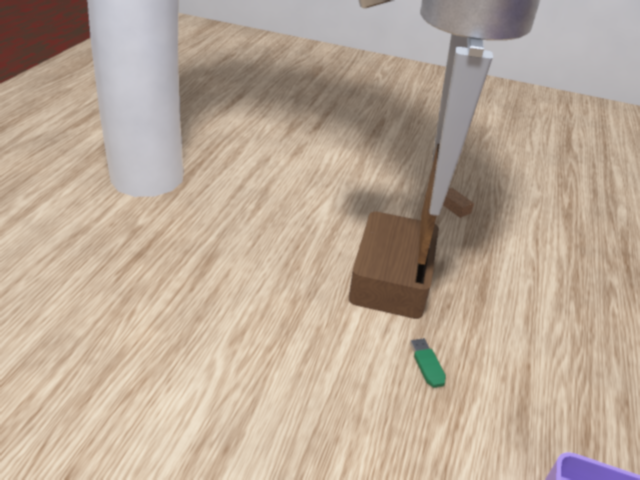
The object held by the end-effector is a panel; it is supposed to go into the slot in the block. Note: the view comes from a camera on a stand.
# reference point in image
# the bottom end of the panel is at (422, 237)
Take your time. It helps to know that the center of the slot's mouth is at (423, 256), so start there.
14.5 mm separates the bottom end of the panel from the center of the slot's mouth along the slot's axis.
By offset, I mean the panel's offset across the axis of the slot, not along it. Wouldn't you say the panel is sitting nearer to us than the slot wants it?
No
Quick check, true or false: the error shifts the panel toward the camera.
False
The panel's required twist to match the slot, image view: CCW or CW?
CW
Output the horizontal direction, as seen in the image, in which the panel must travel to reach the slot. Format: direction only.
right
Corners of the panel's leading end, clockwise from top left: (421, 214), (427, 215), (424, 264), (417, 263)
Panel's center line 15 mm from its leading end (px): (426, 223)
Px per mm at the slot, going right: 1.2
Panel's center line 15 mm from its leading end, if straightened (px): (426, 223)
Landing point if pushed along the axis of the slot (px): (419, 251)
